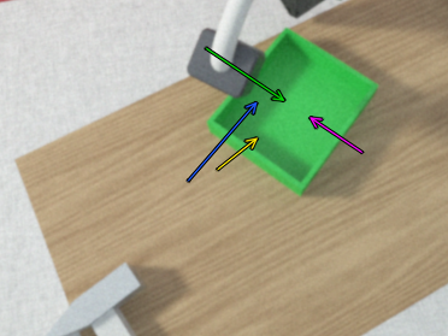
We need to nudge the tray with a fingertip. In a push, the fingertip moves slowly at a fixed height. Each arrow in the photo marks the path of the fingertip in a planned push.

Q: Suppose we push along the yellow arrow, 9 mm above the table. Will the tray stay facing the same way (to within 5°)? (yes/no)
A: yes
